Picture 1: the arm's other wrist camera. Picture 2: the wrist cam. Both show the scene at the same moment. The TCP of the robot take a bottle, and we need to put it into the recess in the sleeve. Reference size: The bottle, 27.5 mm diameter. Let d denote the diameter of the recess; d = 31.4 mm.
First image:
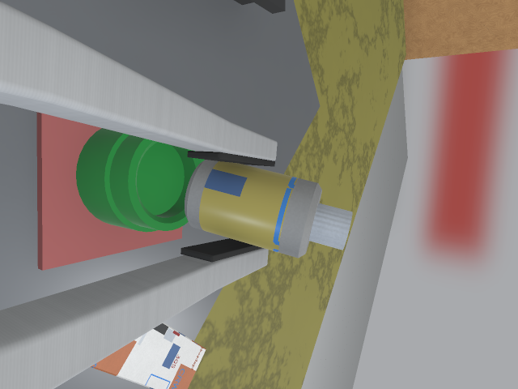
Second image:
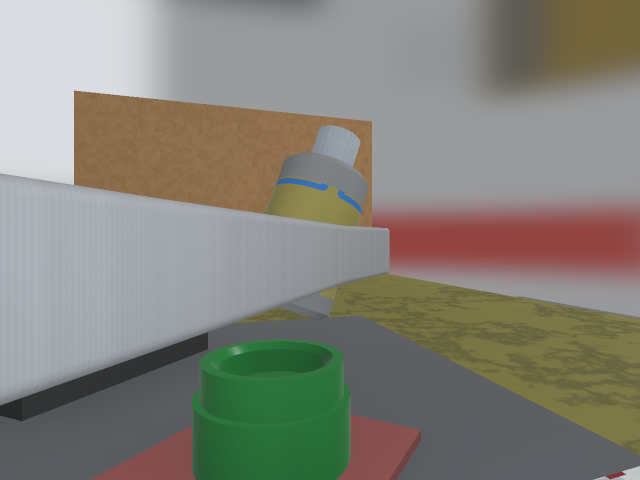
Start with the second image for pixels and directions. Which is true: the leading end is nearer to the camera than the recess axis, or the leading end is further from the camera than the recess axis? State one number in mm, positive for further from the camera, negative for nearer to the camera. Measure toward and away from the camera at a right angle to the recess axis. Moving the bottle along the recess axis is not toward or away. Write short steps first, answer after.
The second image: leading end at (281, 308), recess at (273, 356)
The first image: leading end at (199, 191), recess at (173, 179)
Let g be the gap along the axis, d the offset away from the second image's camera, and s the offset to the right in the second image
s ≈ 2.5 mm
In the second image it looks 13.4 mm out along the axis: 0.96 g + 0.28 d = 13.4
In the first image it looks 3.3 mm across the axis (down is positive): -0.65 d + 0.76 s = 3.3
Solving: g = 14.6 mm, d = -2.2 mm
Answer: -2.2
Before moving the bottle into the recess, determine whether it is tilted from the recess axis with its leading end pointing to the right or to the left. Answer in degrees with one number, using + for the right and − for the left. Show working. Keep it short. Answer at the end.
Leading end at (281, 308)
50 mm back along its center line: (333, 155)
If it were straight, that would be at (281, 136)
The difference has a component of 53.7 px to the right
At about 3.3 px/mm, that's 53.7 / 3.3 = 16.3 mm
Its back end leans asin(16.3 / 50) = 19° that way, so its leading end points to the left
Answer: -19
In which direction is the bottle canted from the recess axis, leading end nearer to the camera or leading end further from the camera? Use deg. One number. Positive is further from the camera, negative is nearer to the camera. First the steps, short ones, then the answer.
If it were straight, the bottle would be seen about 80° from end-on
It's seen about 90° from end-on
Its back end leans 90 - 80 = 10° further from the camera, so its leading end points nearer to the camera
Answer: -10
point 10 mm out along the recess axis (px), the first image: (191, 181)
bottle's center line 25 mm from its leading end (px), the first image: (262, 207)
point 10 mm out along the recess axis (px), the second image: (273, 322)
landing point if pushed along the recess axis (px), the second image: (281, 358)
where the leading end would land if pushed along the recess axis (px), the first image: (172, 187)
